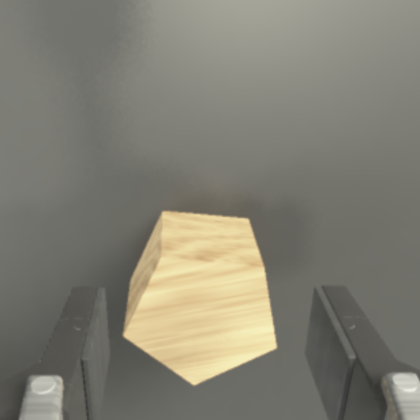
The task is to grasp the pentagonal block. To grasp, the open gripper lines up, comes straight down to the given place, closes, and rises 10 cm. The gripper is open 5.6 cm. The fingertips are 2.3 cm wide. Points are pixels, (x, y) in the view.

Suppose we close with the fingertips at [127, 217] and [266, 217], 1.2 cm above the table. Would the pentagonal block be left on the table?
No
